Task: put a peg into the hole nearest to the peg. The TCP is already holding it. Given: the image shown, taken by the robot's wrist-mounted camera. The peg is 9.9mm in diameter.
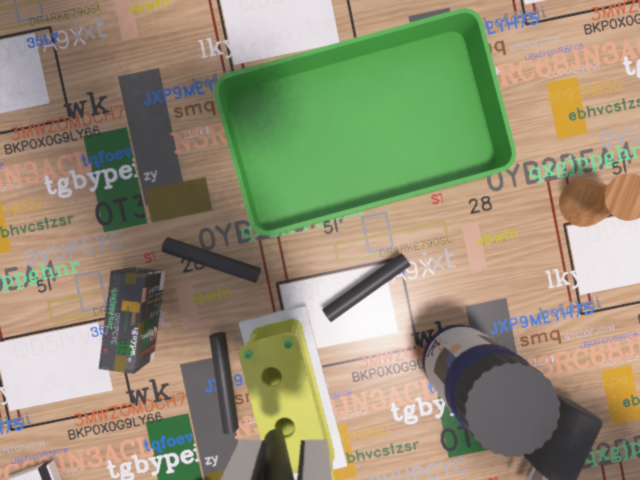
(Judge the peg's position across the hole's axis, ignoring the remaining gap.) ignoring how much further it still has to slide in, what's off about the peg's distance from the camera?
it's too close
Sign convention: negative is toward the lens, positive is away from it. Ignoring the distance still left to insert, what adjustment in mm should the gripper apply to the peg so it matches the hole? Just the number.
5.0
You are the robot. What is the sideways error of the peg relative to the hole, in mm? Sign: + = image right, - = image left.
-3.7 mm
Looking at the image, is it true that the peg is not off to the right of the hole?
Yes
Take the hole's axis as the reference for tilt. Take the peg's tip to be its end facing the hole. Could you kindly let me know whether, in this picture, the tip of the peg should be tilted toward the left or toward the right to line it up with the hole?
The tip should be tilted toward the right.
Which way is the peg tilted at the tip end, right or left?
Left
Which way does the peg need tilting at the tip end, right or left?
Right
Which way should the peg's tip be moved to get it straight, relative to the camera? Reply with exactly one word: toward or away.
toward
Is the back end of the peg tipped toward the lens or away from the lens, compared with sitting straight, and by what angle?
Toward the lens, 20°
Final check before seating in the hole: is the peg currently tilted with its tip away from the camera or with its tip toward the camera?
It is tilted with its tip 20° away from the camera.
